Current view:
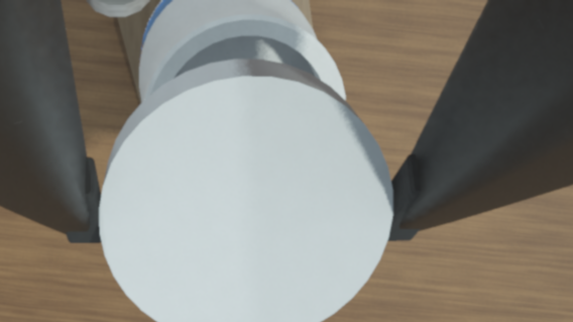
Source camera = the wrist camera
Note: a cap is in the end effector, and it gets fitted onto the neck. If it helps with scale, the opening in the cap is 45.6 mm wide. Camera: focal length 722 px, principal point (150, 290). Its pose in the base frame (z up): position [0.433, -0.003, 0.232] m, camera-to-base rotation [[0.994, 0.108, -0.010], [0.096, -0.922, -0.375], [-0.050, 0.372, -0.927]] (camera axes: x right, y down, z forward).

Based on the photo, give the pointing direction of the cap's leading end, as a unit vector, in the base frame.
[-0.04, 0.14, -0.99]
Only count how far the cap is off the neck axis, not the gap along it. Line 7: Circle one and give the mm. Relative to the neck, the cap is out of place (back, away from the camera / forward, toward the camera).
Back, away from the camera, 2.6 mm
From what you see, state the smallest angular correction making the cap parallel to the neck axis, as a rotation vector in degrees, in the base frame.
[0, 0, 0]
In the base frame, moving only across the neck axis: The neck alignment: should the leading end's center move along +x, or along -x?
+x
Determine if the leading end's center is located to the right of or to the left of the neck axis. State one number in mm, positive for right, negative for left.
-5.1
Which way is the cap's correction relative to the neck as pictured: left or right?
Right
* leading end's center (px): (238, 196)
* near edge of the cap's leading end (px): (200, 66)
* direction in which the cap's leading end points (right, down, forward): [0.02, -0.50, 0.86]
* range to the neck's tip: 16.5 cm
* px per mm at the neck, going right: 4.6
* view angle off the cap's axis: 23 degrees
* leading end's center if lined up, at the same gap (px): (261, 175)
